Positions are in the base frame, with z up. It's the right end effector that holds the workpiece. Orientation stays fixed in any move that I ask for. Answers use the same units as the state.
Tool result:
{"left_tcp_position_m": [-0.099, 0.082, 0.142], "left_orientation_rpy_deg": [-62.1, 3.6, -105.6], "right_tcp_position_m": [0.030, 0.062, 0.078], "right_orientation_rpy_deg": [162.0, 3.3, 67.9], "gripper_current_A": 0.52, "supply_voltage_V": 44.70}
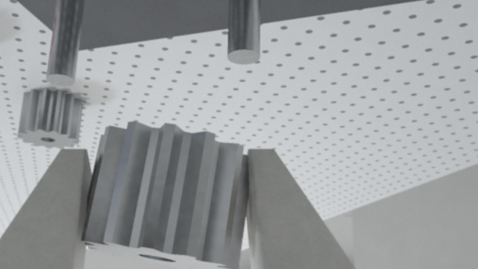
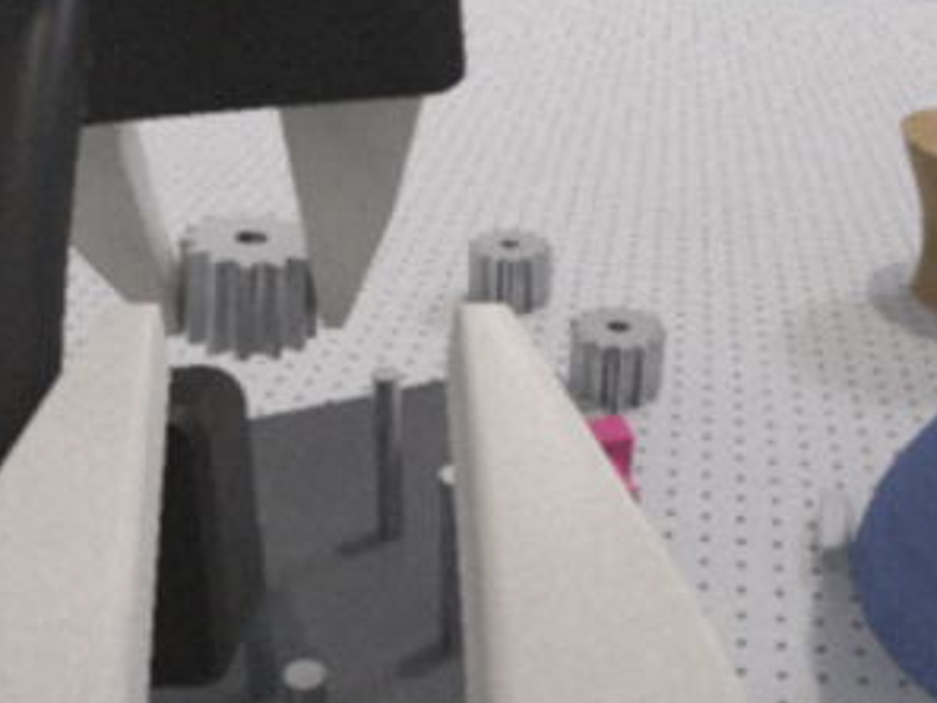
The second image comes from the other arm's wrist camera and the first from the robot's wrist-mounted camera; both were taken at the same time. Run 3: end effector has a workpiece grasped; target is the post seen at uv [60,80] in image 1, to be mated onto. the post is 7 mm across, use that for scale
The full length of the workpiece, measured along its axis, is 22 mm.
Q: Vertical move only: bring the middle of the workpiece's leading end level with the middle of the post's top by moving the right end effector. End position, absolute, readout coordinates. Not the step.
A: [0.030, 0.062, 0.057]
